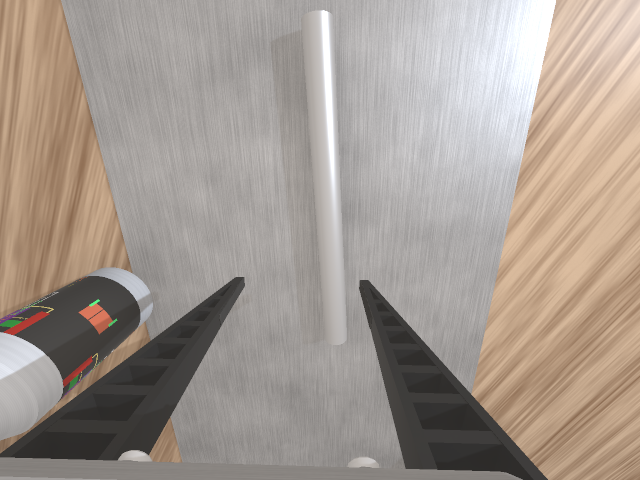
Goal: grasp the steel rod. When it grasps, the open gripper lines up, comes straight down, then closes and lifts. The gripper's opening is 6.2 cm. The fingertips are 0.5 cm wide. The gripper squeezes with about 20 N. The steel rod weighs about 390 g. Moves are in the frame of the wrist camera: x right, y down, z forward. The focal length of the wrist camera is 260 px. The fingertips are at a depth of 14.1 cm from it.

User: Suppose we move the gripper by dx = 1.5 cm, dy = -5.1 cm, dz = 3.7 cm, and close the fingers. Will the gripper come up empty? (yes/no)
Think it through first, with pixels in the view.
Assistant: Open fingertips: [282, 198] and [373, 200]
Their height above the table: 0.4 cm
Way in: clear.
The fingers overlap it by 1.4 cm from their tips.
Width at the pads: 1.7 cm
Once gripped, the pads press on it about 5° from head-on.
Weight: about 390 g
Center of mass: [328, 207], 0.5 cm horizontally from the middle of where it's gripped
The pads can hold that.
Answer: no

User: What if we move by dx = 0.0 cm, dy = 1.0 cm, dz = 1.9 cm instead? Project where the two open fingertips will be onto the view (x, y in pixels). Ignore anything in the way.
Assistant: [253, 293] and [354, 296]

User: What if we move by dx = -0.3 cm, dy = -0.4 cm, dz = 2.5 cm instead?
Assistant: [251, 269] and [349, 272]
